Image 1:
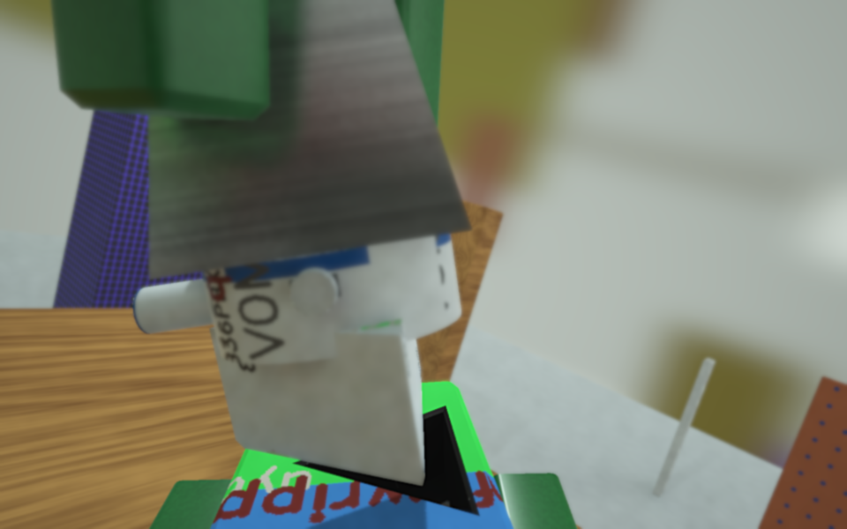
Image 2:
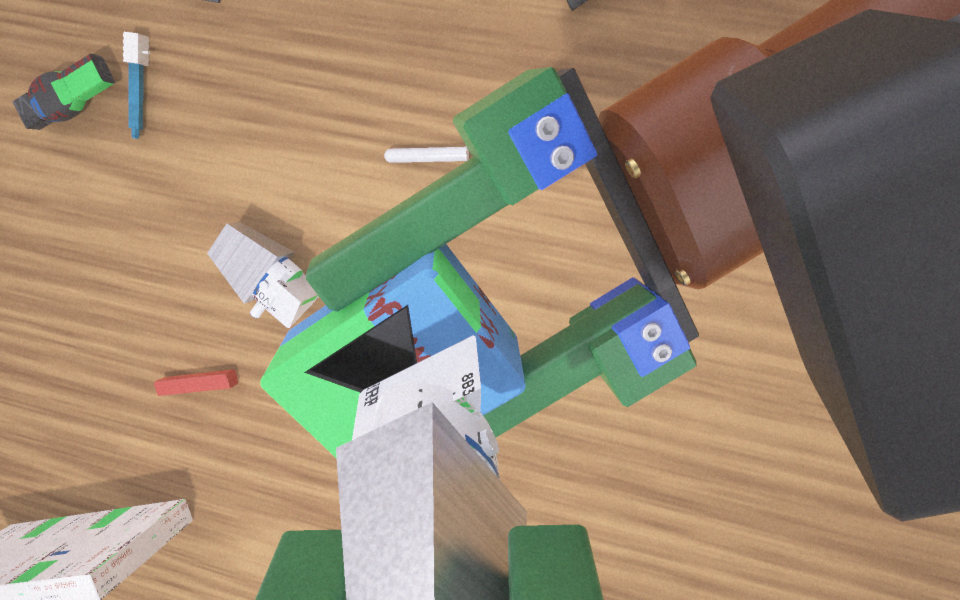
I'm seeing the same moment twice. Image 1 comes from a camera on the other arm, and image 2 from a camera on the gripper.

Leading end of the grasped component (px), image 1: [361, 430]
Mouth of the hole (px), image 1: [404, 454]
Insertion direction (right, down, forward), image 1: [0.02, 0.98, 0.20]
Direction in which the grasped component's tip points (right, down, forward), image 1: [0.15, 0.97, 0.18]
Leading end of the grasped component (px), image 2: [437, 386]
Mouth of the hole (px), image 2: [379, 366]
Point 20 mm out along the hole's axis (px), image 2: [367, 413]
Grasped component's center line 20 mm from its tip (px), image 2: [437, 450]
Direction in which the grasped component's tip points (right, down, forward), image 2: [-0.07, -0.55, 0.83]
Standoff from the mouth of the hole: 13.6 mm
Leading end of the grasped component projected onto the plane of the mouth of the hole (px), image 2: [439, 357]
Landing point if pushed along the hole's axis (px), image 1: [365, 512]
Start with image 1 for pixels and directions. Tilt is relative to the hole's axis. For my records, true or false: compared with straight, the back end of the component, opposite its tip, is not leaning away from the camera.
False
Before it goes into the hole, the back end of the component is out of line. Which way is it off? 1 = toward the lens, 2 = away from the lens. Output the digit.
2
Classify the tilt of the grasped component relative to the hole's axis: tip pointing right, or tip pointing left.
Right
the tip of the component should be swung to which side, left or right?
left
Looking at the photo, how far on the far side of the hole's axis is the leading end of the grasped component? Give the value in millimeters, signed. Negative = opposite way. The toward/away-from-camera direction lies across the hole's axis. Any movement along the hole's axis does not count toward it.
-14.5
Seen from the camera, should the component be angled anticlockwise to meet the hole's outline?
Yes
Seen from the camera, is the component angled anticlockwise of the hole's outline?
No
